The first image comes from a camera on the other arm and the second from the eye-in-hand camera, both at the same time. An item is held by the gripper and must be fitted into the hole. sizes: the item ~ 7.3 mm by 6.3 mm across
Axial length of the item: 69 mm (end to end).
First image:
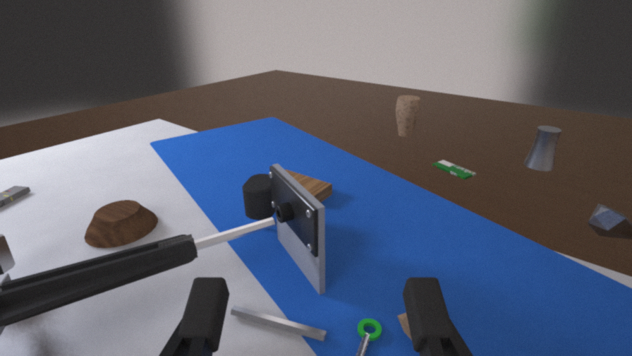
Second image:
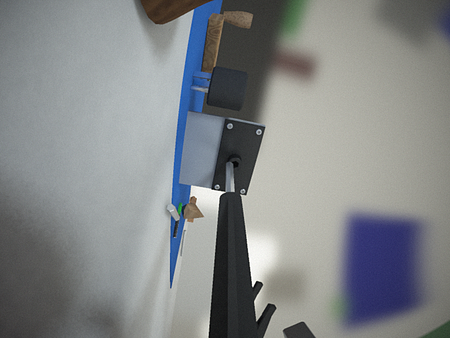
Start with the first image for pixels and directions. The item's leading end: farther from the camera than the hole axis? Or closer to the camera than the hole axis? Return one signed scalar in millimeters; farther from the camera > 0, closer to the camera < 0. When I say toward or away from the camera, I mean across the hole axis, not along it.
+3.7

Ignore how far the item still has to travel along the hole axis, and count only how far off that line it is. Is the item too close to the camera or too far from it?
Too far

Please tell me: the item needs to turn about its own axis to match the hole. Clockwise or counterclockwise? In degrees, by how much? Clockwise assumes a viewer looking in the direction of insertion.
Hard to tell from this view: somewhere between 18° clockwise and 16° counterclockwise. I'd look again from closer, or from another side.

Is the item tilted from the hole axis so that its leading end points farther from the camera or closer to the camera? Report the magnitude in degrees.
1° farther

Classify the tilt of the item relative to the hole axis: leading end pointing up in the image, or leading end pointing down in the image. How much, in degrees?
0°

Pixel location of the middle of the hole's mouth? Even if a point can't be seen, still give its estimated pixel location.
[278, 214]

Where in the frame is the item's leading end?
[273, 221]

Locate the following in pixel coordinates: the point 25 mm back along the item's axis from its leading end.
[242, 231]

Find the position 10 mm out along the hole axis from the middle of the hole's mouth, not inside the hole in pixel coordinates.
[266, 217]

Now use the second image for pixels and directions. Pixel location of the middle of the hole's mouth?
[234, 164]

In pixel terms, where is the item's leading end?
[229, 164]

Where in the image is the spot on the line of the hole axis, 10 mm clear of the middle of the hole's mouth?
[235, 169]

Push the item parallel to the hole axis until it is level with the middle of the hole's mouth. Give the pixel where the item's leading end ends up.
[229, 162]

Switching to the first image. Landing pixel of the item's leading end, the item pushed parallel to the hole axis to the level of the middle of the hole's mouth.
[278, 220]
